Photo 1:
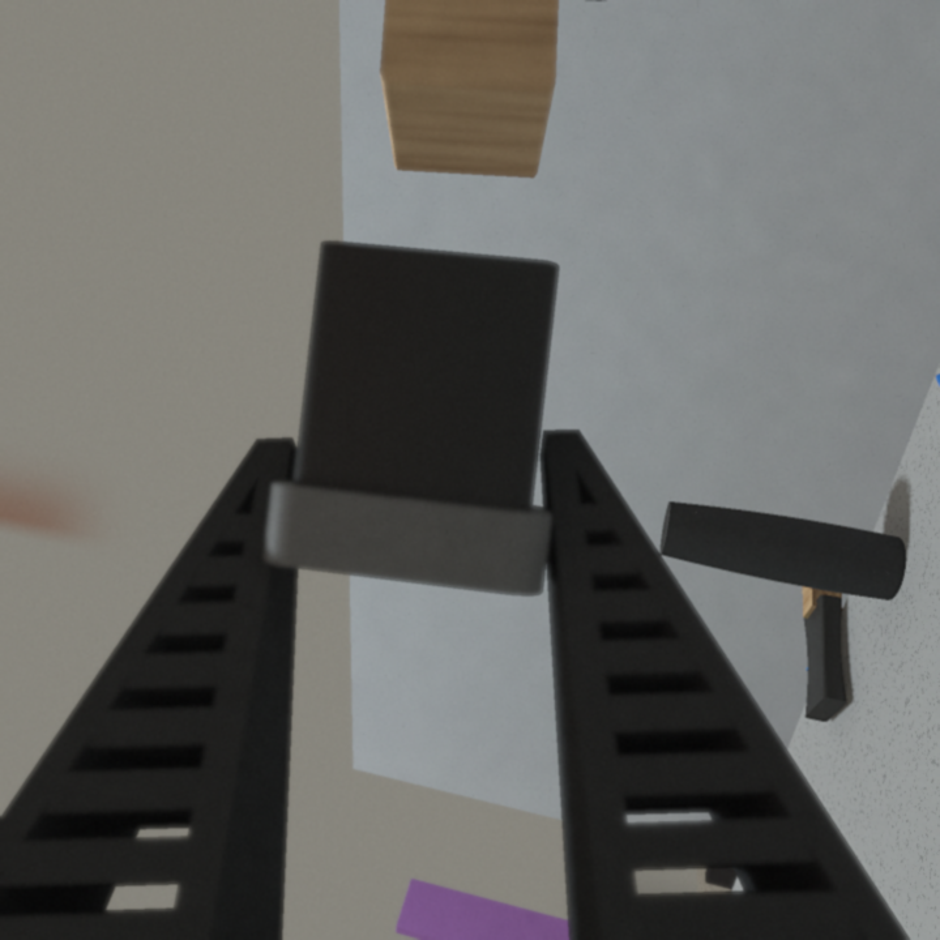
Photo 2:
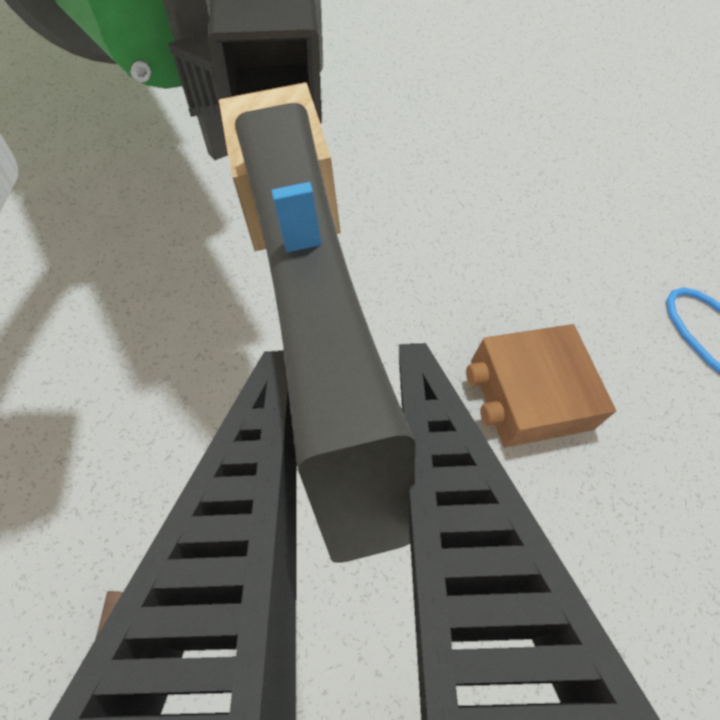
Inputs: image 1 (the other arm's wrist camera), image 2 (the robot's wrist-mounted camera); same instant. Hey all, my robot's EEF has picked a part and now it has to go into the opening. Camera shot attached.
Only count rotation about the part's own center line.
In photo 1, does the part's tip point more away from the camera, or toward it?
toward
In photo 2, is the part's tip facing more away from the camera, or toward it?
away
